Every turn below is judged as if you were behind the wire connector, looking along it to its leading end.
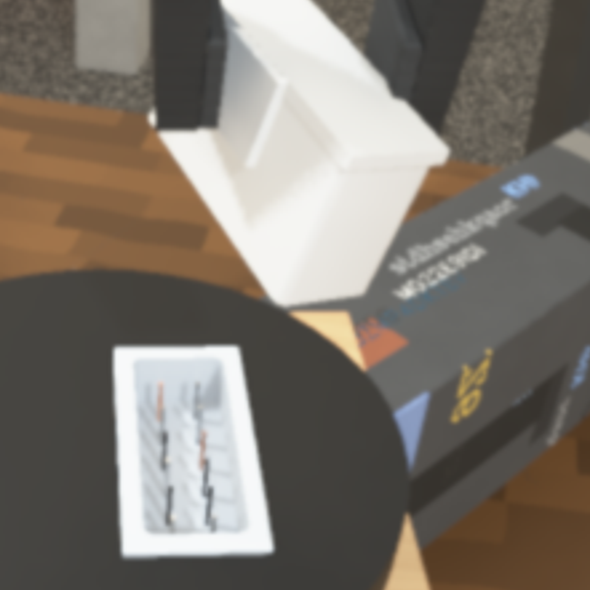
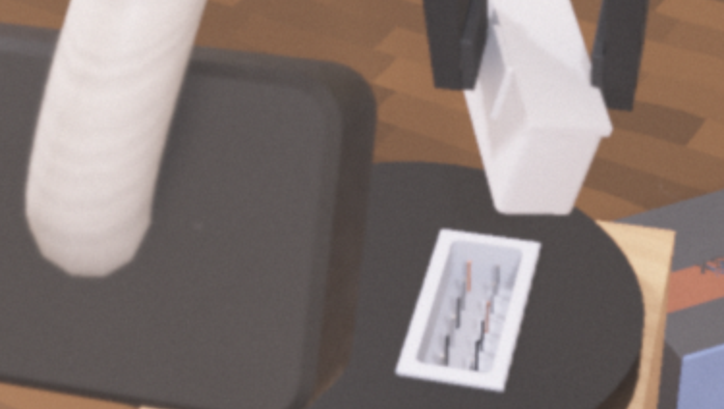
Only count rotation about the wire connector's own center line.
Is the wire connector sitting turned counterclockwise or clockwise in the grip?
Counterclockwise
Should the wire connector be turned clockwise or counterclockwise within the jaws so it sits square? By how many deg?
22° clockwise
